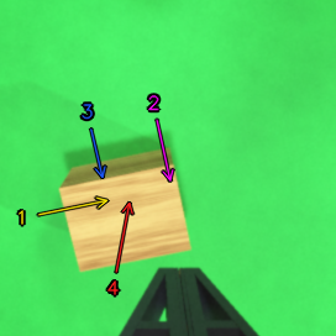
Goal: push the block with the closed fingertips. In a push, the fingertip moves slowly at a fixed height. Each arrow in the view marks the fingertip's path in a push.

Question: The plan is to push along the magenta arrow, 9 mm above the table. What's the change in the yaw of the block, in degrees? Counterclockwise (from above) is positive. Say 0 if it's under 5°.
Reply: -25
